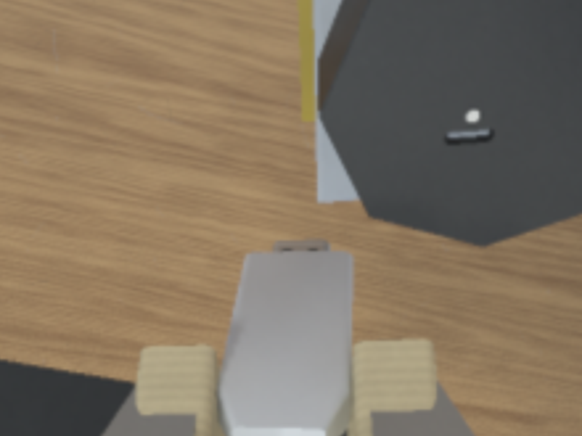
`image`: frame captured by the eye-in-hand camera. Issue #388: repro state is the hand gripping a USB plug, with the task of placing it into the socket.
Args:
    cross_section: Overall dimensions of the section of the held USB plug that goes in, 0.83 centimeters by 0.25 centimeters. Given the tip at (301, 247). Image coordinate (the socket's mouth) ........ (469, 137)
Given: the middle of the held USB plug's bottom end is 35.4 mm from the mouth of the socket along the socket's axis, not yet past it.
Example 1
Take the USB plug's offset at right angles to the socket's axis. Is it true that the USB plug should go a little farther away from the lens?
Yes
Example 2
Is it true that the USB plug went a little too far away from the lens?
No
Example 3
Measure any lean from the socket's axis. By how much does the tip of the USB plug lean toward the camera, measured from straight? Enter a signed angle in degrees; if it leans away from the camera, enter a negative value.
-17°
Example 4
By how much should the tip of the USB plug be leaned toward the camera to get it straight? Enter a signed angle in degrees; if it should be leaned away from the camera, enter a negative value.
17°
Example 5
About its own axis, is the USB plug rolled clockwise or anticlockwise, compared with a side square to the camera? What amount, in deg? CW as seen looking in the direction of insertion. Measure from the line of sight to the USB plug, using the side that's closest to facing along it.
Anticlockwise, 6°
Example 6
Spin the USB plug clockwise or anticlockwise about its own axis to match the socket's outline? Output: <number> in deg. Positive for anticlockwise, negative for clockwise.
1
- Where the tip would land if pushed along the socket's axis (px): (302, 93)
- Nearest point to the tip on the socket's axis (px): (492, 290)
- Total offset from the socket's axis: 30 mm
